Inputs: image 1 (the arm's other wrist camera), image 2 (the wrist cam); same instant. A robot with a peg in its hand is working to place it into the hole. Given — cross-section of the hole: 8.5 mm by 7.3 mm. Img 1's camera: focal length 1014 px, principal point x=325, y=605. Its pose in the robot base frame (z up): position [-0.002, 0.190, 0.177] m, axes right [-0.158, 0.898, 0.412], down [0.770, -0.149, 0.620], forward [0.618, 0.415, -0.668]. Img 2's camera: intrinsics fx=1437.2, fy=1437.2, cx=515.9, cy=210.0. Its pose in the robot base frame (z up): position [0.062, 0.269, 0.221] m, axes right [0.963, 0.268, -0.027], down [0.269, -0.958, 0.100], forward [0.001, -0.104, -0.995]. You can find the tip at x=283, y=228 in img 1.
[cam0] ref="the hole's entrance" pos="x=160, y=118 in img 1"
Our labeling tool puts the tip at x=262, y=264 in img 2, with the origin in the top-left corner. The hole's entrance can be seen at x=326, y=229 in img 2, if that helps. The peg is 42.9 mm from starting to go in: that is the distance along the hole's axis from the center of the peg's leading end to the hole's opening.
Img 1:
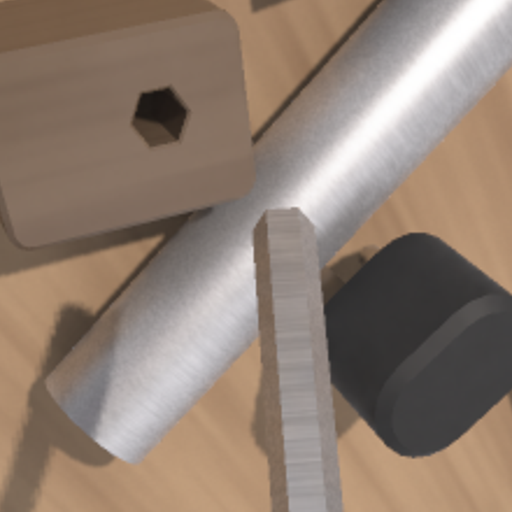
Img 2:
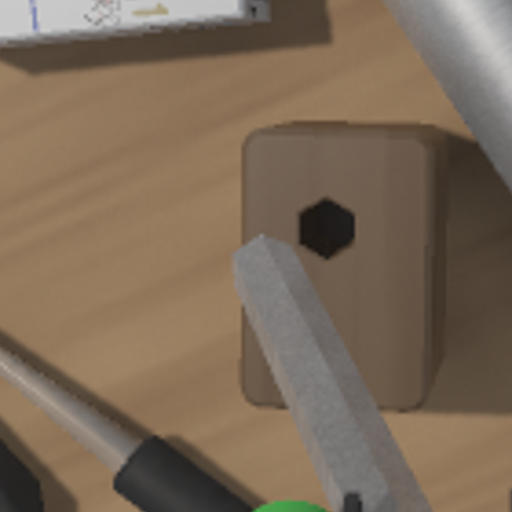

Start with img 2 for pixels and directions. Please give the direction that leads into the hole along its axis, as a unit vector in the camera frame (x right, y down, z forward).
[0.03, -0.10, 0.99]
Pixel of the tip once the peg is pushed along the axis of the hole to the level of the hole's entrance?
x=326, y=221
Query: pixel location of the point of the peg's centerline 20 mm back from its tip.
x=308, y=360
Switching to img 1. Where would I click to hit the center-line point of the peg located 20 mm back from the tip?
x=295, y=374
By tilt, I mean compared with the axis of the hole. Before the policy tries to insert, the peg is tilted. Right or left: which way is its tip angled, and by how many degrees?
Right, 17 degrees
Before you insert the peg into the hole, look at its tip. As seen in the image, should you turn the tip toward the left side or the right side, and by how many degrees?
The left side, 17 degrees
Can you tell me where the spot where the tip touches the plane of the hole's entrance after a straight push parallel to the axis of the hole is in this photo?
x=168, y=116
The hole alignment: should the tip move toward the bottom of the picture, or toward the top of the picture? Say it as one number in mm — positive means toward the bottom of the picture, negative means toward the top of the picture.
0.1
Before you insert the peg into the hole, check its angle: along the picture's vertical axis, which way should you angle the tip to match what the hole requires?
Down
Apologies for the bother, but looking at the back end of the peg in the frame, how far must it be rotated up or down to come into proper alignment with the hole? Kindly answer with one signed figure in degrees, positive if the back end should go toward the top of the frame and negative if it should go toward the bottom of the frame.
+25°
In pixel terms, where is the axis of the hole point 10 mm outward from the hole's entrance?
x=183, y=140
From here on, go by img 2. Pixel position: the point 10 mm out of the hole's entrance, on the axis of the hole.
x=314, y=238
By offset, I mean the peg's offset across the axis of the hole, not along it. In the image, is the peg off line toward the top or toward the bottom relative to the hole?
Toward the top
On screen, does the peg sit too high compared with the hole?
Yes
